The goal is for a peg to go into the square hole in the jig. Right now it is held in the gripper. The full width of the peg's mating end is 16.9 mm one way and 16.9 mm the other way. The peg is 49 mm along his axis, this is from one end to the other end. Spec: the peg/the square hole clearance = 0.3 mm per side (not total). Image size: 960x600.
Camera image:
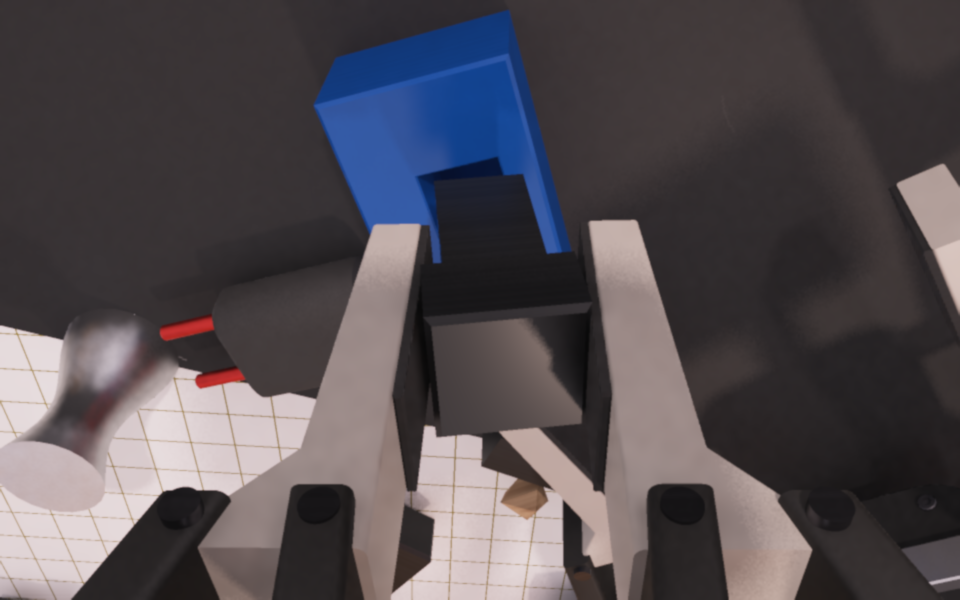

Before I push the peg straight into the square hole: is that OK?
Not yet. Tilt the peg's tail end 7° left and 2° farther from the camera, pivoting on its tip. Twist it 14° counterclockwise, as seen from its tail end. Move the peg 2.4 mm left and 5.4 mm farther from the camera. Then push it straight in.
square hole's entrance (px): [468, 203]
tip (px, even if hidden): [479, 213]
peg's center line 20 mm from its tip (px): [490, 269]
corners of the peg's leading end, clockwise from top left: [440, 183], [516, 176], [517, 241], [445, 247]
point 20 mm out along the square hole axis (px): [464, 256]
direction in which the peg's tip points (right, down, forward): [-0.09, -0.59, 0.80]
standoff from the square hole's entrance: 12.4 mm
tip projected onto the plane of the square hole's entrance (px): [481, 181]
